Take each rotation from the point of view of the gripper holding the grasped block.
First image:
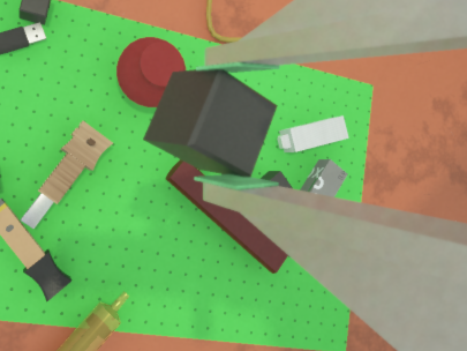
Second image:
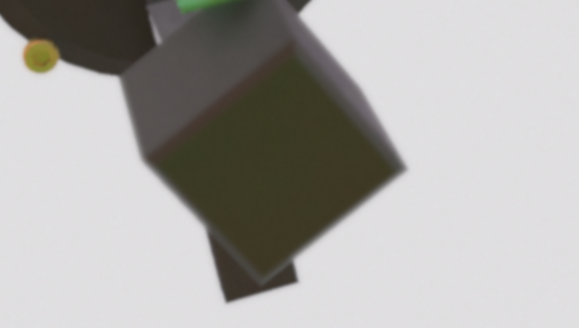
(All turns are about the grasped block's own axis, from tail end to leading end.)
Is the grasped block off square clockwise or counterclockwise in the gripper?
Clockwise
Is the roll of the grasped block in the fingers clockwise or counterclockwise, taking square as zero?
Clockwise
